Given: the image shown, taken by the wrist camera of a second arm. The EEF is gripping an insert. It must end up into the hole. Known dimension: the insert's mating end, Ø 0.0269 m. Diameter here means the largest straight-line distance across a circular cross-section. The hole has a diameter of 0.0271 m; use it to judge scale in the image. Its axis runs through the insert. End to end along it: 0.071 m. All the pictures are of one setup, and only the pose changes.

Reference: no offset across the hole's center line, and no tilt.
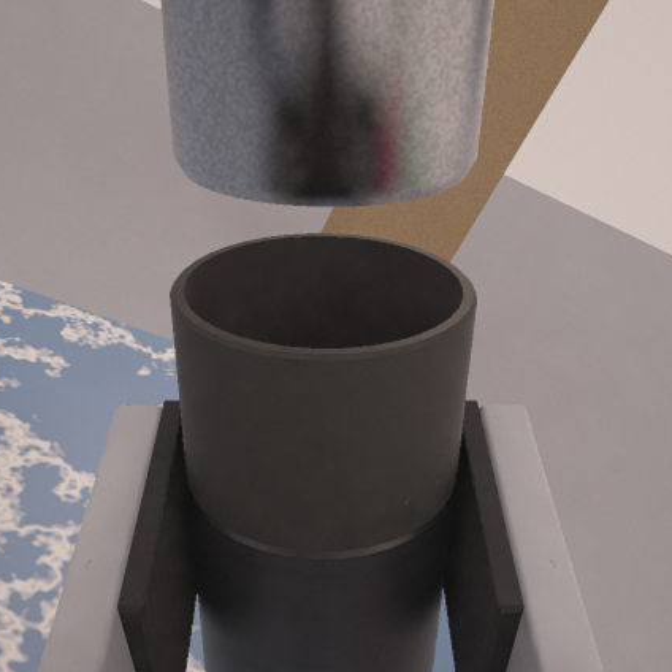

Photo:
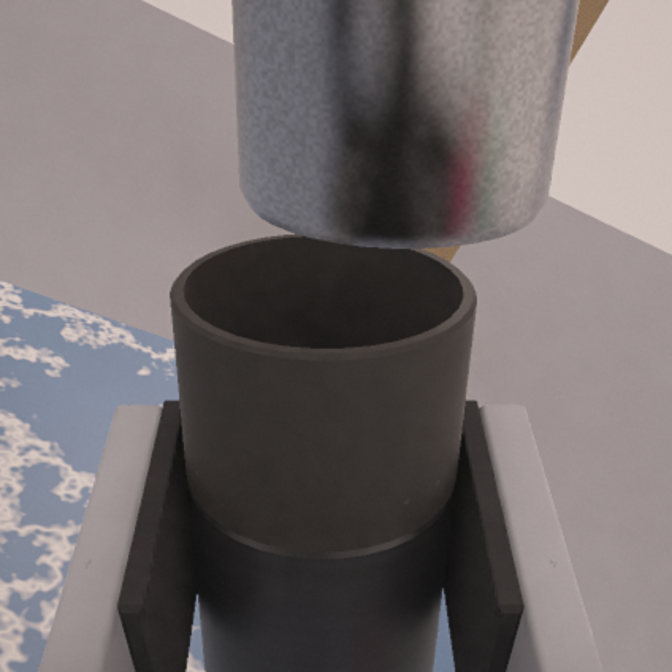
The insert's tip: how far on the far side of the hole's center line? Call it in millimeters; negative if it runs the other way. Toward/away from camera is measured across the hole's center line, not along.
-2.1
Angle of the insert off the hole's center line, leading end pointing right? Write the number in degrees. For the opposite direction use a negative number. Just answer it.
0
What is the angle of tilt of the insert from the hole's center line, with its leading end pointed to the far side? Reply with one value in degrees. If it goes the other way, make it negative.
0
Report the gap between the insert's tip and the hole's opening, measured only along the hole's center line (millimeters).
9.4 mm

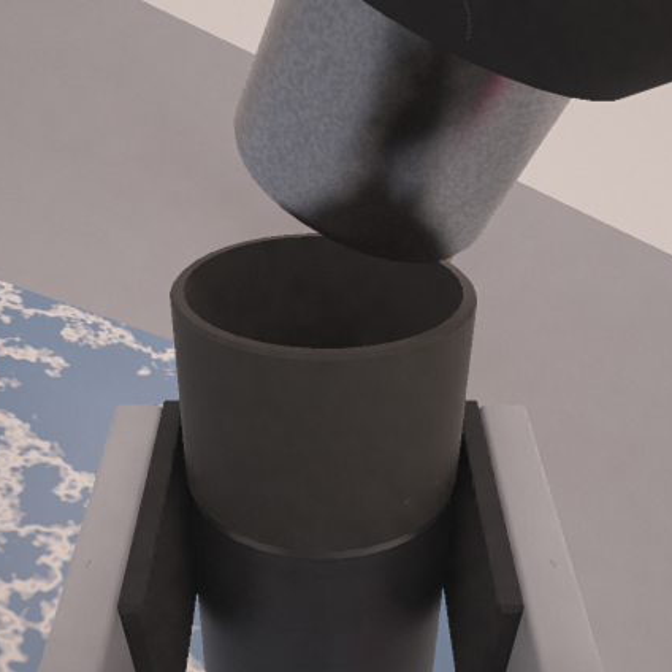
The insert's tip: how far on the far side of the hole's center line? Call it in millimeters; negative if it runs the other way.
7.3
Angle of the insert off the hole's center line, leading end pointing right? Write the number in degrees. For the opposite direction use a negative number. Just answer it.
-22
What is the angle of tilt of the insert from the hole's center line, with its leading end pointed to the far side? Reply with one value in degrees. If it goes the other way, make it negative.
15
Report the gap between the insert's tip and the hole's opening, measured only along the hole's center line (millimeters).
8.5 mm

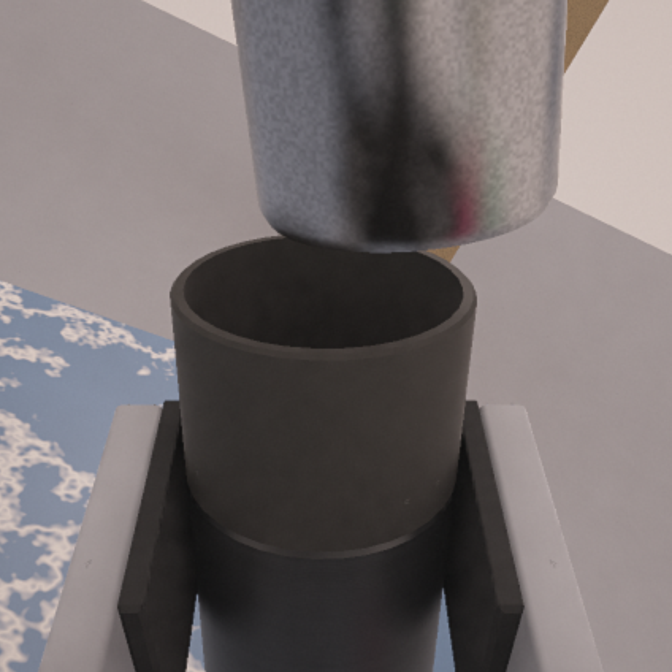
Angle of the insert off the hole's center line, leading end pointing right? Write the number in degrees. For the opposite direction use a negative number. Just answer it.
6
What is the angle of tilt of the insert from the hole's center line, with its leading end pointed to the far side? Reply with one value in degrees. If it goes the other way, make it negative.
0
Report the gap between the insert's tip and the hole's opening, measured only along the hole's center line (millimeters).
8.3 mm

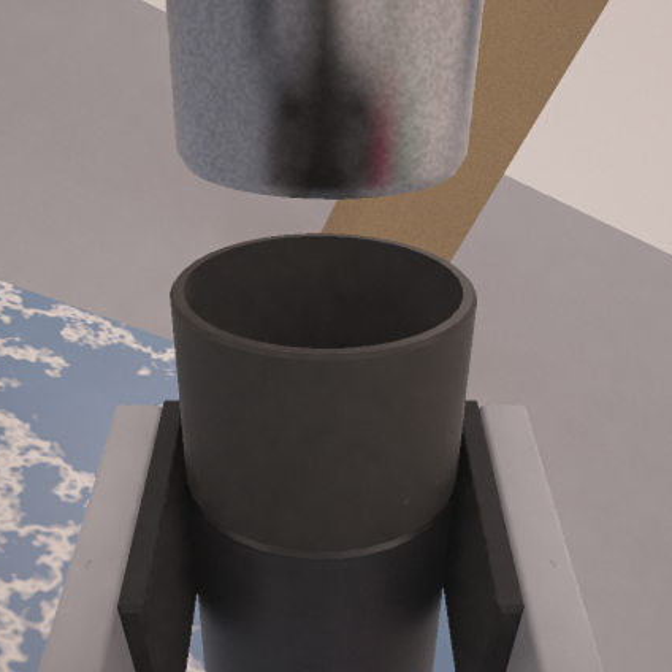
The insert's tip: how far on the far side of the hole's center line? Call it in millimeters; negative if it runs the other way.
3.3
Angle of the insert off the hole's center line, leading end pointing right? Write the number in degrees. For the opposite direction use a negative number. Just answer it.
-1
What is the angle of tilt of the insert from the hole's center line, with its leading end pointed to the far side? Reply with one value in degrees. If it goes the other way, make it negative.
0
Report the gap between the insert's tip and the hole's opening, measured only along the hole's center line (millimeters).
11.4 mm

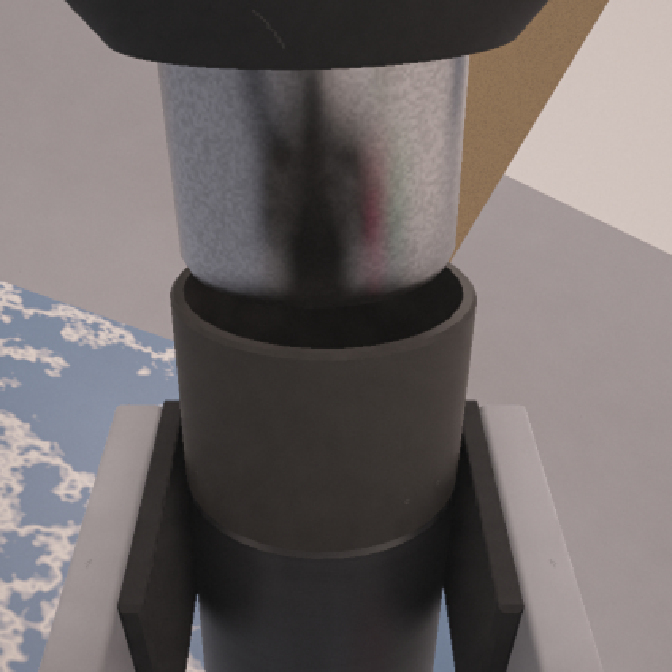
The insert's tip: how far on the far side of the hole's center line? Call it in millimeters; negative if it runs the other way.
2.7
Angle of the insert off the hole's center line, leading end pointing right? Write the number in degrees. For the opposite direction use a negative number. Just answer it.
2
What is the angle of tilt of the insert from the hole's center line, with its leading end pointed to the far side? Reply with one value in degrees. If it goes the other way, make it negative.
2
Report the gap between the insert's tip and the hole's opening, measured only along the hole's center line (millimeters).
2.4 mm
